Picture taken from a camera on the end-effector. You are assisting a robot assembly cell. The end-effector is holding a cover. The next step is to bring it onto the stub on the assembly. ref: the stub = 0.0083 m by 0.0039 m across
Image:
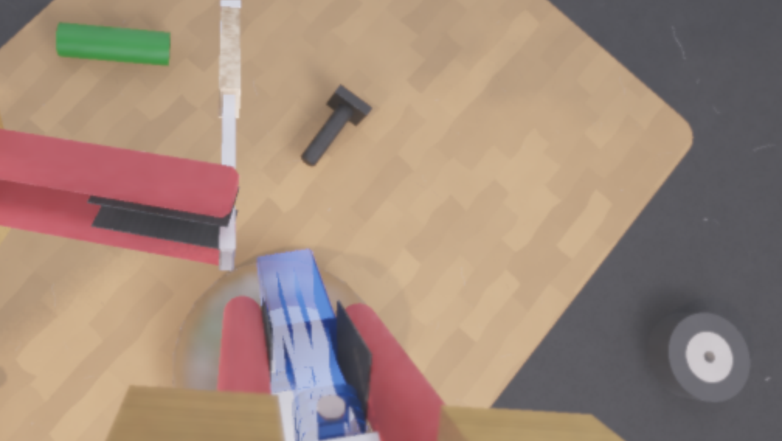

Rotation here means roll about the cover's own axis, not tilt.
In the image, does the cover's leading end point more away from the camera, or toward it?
Away
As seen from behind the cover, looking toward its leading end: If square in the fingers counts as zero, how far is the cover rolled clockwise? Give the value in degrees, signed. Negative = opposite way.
-9
